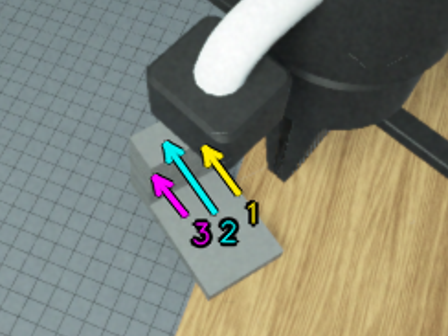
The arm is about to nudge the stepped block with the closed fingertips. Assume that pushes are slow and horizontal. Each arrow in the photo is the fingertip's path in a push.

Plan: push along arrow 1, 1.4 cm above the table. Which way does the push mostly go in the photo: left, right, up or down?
up

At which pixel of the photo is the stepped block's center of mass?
[189, 179]

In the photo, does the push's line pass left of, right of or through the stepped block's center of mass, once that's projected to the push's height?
Right of it

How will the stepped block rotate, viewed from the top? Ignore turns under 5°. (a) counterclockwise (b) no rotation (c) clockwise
a
